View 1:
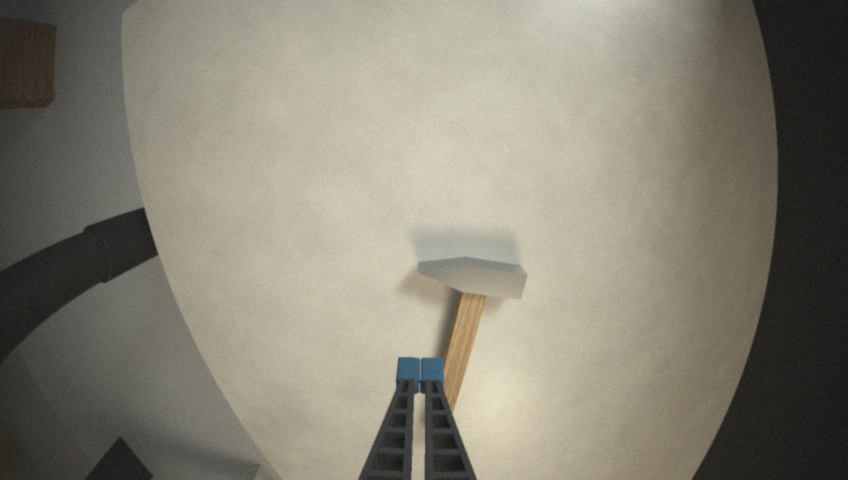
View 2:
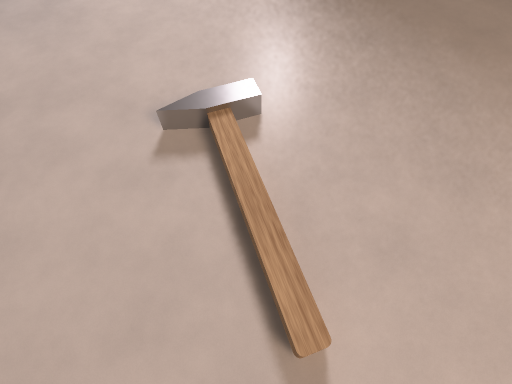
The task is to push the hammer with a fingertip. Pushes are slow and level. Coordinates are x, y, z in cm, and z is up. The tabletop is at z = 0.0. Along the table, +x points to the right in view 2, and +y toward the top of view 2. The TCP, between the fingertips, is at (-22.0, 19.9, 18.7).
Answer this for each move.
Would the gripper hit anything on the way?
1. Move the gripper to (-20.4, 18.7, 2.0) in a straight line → Yes.
